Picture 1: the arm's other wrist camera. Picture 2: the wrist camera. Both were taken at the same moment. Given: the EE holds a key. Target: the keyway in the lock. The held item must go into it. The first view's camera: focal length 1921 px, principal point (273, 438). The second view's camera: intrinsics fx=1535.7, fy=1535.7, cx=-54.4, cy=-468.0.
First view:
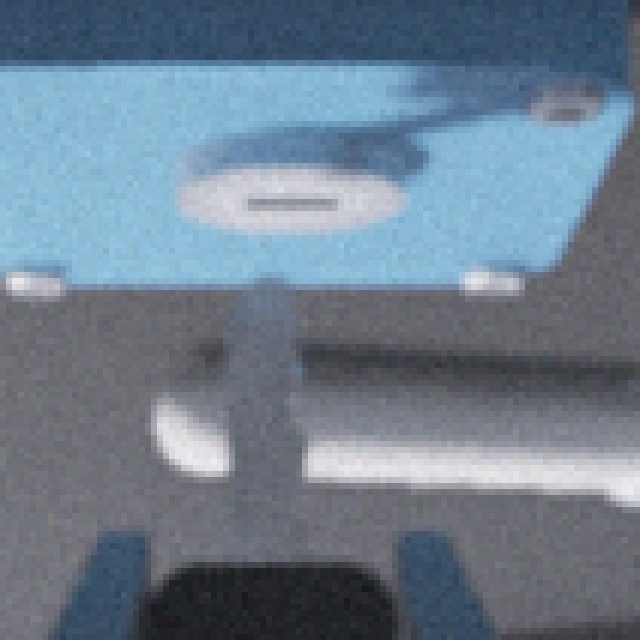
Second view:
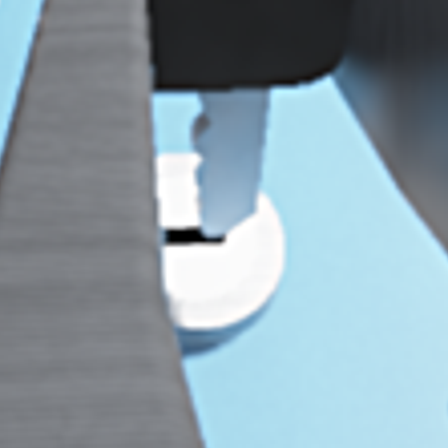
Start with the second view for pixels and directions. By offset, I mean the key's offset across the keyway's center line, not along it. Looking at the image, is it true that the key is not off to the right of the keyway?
No
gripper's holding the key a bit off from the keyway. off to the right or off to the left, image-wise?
to the right
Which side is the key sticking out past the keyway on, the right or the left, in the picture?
right
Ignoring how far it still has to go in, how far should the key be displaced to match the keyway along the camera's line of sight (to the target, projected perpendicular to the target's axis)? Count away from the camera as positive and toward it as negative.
+2.9 mm
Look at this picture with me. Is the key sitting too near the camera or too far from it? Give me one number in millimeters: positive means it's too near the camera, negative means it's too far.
+2.9 mm
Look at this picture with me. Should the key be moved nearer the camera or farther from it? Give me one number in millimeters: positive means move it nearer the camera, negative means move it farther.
-2.9 mm
